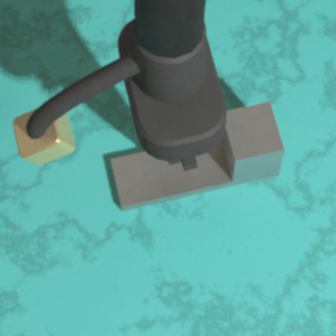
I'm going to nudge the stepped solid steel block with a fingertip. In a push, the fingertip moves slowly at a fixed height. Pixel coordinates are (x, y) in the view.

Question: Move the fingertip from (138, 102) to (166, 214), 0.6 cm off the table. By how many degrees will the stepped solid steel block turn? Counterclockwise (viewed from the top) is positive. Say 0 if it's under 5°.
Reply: 41
